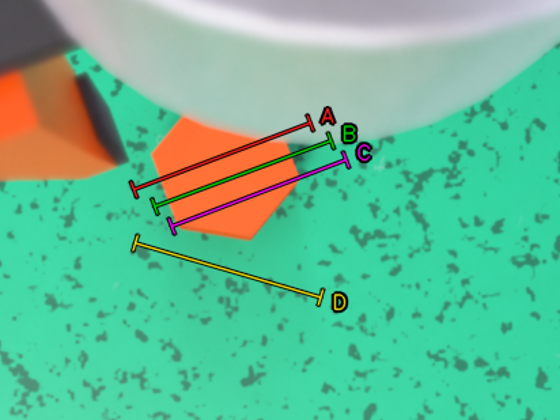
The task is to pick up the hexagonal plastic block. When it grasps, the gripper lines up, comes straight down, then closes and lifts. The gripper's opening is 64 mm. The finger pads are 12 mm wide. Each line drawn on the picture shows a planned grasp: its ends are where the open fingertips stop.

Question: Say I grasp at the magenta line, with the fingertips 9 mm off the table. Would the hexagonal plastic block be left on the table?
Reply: No
